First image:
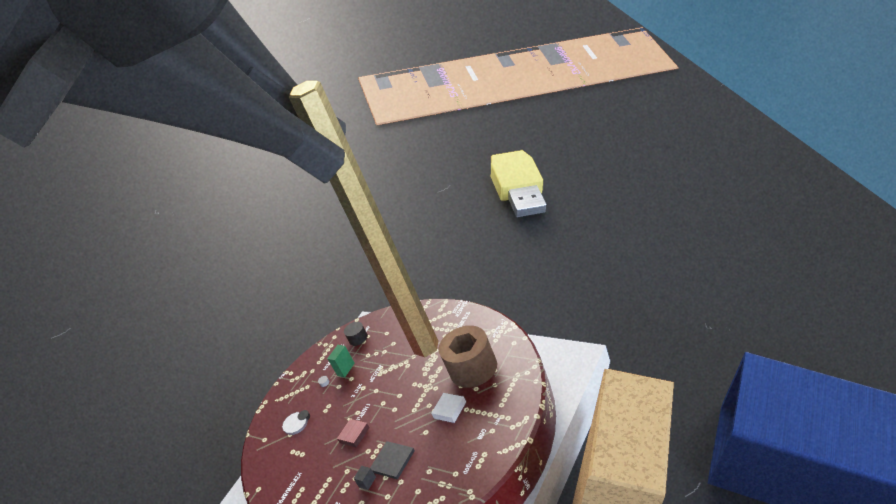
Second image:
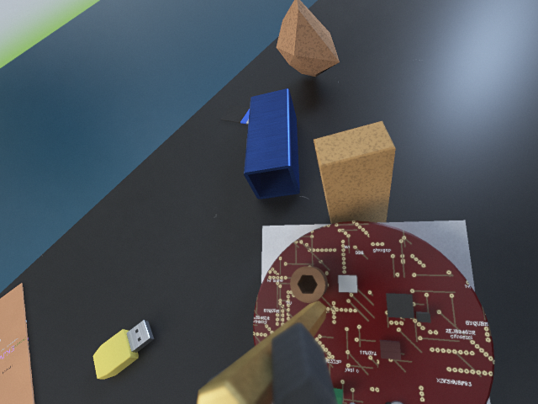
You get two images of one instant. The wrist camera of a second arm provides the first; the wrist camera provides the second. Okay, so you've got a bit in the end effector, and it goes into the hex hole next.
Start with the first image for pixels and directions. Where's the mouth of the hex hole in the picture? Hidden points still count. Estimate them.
(462, 343)
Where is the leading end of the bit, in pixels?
(426, 348)
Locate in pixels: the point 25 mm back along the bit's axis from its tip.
(395, 281)
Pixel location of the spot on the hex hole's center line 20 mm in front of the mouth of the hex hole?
(439, 289)
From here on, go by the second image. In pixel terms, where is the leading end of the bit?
(317, 310)
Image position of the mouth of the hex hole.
(307, 284)
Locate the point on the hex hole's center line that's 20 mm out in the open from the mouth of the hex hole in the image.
(297, 288)
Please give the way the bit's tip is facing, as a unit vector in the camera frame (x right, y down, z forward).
[0.29, 0.21, 0.93]
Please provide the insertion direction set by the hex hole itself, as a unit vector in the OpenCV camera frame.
[0.29, 0.21, 0.93]
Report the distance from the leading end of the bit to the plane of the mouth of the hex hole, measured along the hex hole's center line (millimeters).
0.2
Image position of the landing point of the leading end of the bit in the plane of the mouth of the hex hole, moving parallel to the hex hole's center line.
(317, 310)
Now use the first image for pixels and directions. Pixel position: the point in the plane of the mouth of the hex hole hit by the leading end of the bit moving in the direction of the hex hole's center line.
(427, 348)
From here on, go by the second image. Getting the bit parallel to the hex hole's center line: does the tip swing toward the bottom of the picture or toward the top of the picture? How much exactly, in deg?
0°
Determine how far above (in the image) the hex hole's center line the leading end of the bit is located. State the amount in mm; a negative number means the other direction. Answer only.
-9.6
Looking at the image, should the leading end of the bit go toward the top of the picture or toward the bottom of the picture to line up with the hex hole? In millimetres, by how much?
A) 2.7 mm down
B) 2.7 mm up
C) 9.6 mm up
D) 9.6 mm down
C
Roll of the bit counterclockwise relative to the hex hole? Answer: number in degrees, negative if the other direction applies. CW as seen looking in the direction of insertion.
+22
